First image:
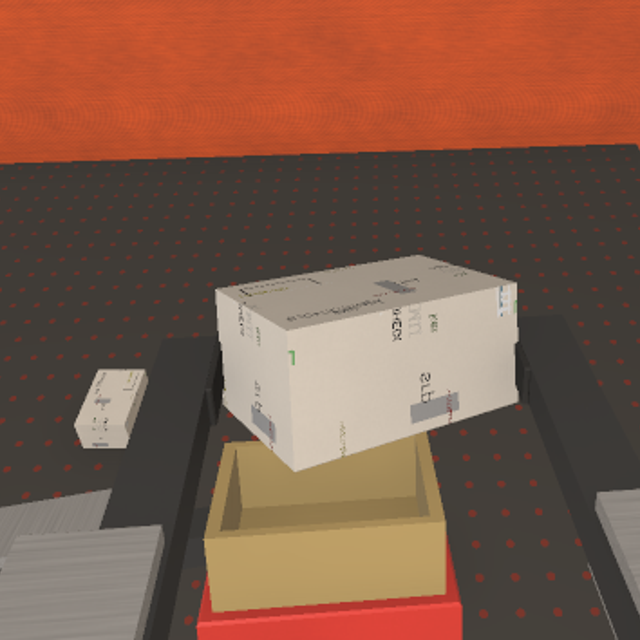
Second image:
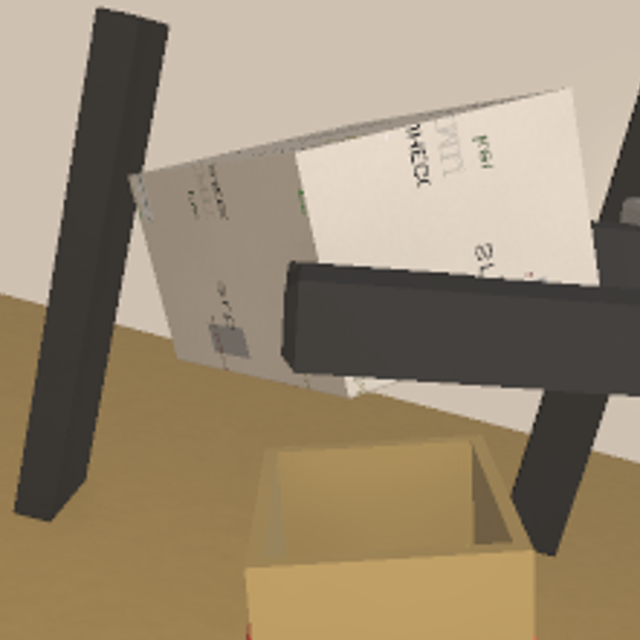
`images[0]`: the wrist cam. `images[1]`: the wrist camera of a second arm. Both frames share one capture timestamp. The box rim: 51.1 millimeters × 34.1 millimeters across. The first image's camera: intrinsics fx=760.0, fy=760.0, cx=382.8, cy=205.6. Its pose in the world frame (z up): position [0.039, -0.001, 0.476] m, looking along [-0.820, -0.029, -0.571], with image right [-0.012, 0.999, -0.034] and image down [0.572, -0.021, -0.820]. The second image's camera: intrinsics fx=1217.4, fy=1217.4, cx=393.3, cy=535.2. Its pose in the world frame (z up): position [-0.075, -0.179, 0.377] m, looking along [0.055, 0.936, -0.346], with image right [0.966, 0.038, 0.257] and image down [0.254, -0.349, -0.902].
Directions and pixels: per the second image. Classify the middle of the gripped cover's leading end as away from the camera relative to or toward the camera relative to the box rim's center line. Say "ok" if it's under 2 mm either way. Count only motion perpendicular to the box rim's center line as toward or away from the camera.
Away
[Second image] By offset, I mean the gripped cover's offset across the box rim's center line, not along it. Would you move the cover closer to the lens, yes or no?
Yes
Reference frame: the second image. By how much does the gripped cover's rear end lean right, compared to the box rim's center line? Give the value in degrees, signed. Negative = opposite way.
-9
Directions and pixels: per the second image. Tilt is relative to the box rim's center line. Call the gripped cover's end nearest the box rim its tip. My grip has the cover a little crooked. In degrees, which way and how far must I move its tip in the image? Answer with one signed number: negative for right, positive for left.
9°
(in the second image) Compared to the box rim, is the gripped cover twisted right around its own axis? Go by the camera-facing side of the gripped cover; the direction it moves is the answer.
Yes
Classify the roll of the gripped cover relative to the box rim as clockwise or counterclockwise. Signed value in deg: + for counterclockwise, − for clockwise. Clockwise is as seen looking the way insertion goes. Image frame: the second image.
+28
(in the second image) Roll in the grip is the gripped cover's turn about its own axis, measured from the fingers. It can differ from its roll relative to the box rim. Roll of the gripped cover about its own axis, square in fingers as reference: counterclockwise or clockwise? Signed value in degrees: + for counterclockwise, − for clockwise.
+28
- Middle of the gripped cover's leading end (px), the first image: (369, 404)
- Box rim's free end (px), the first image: (325, 478)
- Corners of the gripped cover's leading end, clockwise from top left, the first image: (223, 406), (421, 356), (518, 402), (294, 473)
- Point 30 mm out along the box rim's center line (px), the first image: (319, 363)
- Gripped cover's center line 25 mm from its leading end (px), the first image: (365, 297)
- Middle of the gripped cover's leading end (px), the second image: (371, 338)
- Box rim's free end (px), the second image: (380, 491)
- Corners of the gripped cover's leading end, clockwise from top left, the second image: (177, 360), (387, 296), (603, 312), (349, 399)
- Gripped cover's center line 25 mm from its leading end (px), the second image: (333, 155)
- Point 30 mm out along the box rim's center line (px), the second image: (368, 270)
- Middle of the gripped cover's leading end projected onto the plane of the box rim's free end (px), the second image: (378, 468)
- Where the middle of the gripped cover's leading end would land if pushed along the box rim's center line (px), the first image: (372, 476)
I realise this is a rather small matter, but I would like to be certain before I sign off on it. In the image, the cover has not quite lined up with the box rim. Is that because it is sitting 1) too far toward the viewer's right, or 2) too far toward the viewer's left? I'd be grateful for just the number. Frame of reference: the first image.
1
